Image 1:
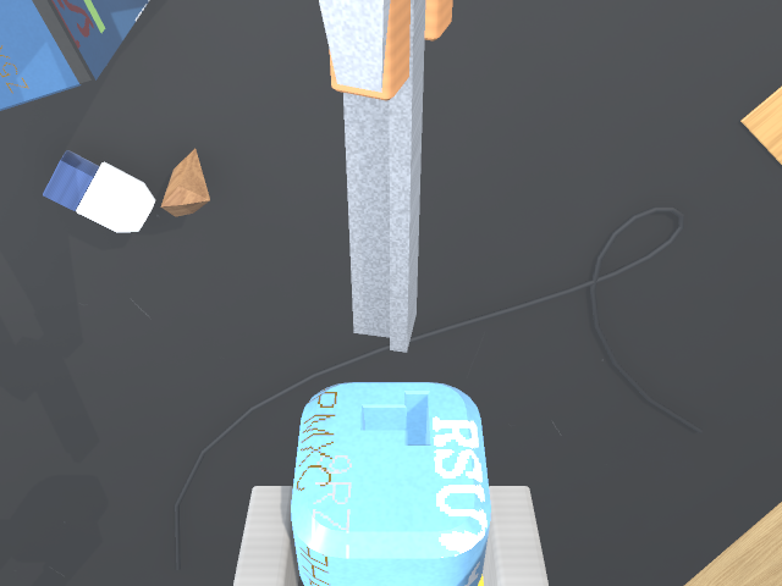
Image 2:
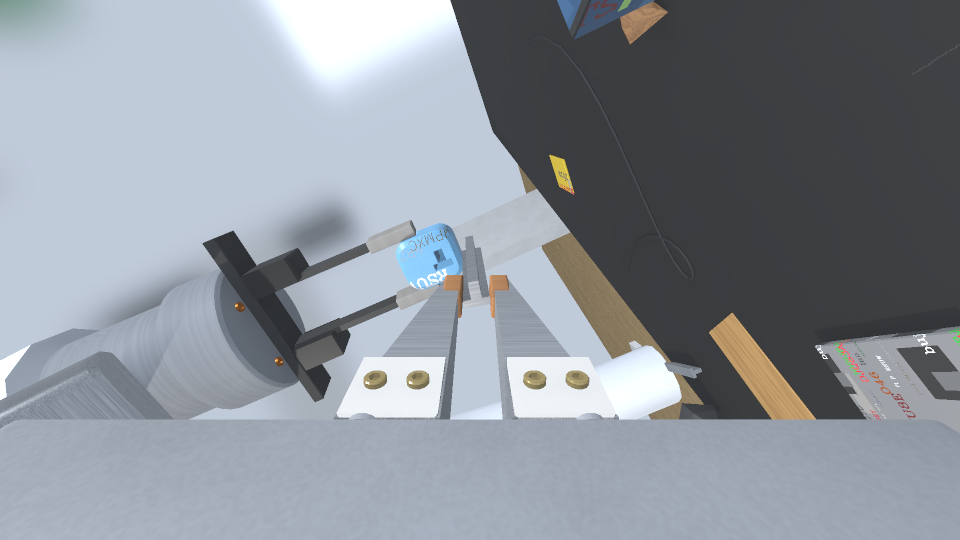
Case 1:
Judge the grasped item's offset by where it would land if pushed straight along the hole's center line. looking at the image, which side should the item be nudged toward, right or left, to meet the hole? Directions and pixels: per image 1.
right

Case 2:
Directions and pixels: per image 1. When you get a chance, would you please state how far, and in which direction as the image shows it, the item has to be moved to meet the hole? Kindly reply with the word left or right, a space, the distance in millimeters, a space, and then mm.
right 2.0 mm

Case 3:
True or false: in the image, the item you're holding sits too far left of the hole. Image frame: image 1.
True

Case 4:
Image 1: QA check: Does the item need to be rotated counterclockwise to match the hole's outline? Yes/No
Yes

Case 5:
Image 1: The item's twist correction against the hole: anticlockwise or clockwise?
The twist correction is anticlockwise.

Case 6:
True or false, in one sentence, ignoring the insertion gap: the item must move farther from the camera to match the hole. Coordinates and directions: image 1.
False, it must not move farther from the camera.

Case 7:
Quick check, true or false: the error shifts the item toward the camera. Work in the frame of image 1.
False

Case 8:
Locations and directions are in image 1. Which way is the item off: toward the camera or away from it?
Away from the camera, 16.8 mm.
